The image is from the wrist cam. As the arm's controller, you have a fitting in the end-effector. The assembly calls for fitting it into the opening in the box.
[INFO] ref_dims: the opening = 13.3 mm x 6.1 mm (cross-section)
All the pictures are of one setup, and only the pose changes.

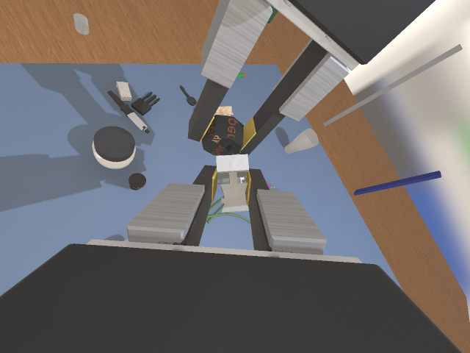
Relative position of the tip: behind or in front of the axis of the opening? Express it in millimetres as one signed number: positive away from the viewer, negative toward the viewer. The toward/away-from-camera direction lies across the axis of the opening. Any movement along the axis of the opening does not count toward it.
+1
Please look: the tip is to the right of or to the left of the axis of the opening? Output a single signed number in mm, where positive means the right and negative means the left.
+2
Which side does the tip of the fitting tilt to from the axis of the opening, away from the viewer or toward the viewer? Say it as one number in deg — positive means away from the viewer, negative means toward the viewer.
-7
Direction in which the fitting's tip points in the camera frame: [-0.07, -0.97, 0.21]

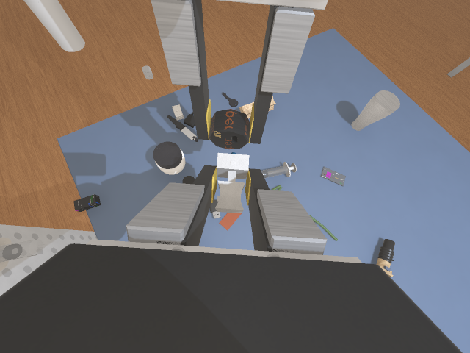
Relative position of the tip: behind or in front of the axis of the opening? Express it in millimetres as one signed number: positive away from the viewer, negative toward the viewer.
0
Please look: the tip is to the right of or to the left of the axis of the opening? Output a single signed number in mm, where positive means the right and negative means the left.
0
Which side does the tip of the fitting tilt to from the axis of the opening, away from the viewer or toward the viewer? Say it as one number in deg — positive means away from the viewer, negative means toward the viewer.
0
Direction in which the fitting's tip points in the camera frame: [0.07, -0.95, 0.29]

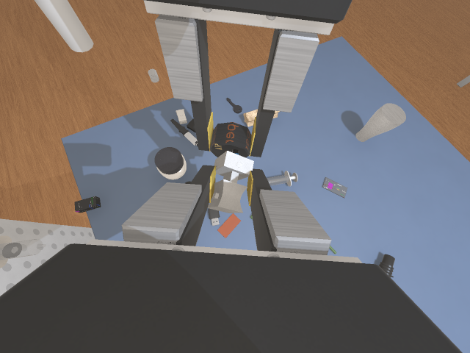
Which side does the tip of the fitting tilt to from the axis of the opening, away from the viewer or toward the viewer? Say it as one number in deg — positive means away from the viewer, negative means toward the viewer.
0
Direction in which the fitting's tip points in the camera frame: [0.19, -0.94, 0.29]

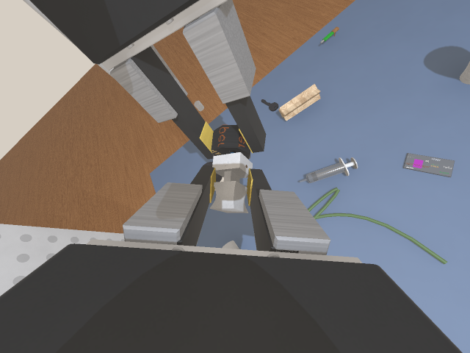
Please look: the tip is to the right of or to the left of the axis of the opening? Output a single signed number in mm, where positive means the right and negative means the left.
0
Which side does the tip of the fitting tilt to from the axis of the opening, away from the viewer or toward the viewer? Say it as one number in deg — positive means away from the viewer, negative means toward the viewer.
0
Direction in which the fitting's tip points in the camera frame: [0.07, -0.95, 0.29]
